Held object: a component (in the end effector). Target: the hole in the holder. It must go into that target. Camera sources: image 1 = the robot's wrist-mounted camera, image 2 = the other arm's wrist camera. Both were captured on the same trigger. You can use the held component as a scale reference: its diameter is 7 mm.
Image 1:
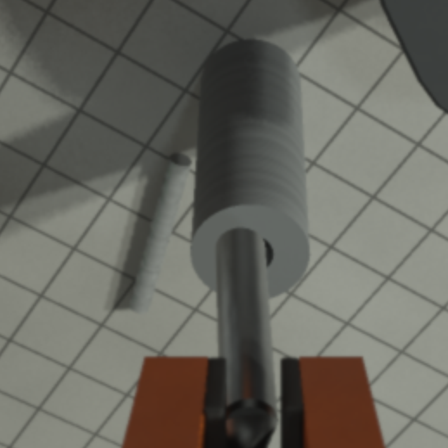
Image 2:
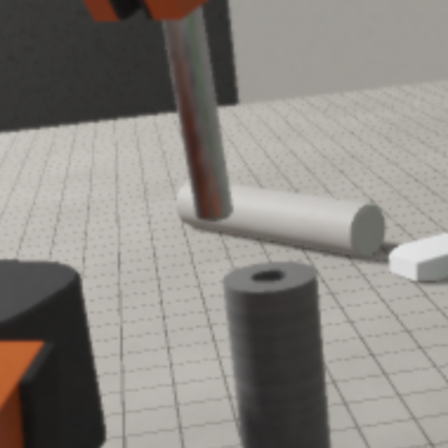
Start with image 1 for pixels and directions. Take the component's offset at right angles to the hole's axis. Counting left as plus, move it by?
-2 mm
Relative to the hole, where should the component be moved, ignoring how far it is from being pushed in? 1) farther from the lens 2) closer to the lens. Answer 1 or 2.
1
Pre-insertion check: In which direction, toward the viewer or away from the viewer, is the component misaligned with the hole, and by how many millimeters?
Toward the viewer, 13 mm
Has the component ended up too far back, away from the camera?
No
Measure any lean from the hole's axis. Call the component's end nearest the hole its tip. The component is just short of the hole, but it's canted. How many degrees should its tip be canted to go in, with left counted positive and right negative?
-2°
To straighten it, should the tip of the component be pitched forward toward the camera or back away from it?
The tip should be pitched forward toward the camera.
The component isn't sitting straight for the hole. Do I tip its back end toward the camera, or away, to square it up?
Away
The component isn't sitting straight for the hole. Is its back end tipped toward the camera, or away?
Toward
